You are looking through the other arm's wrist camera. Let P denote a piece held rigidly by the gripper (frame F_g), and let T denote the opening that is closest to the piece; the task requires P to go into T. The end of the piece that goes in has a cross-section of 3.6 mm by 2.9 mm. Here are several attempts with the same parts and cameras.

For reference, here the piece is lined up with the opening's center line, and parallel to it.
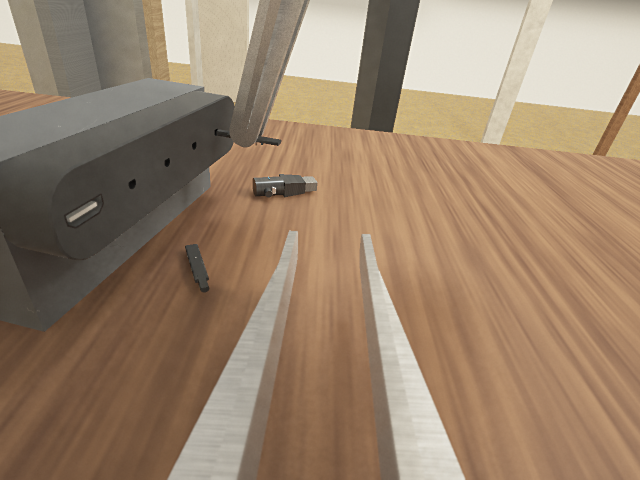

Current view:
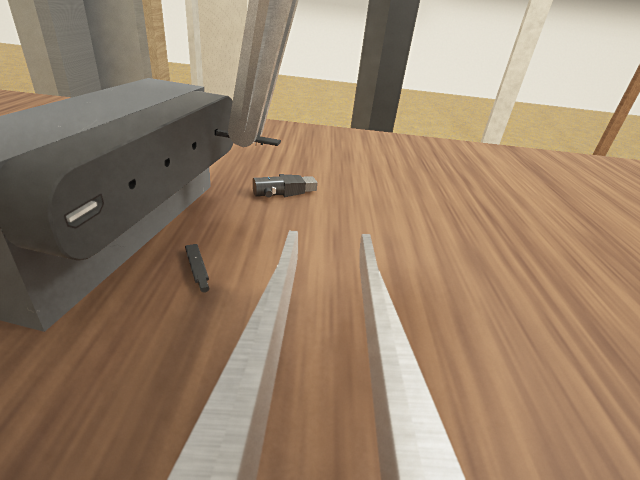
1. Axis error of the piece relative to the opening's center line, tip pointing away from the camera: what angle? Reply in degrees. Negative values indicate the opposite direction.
0
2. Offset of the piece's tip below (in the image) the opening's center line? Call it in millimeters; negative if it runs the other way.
0.1
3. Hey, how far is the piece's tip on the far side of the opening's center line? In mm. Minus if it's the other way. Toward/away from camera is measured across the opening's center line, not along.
0.0
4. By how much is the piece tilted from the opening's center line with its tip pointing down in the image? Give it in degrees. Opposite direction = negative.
0
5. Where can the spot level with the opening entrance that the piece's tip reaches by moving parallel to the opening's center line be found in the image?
(216, 131)
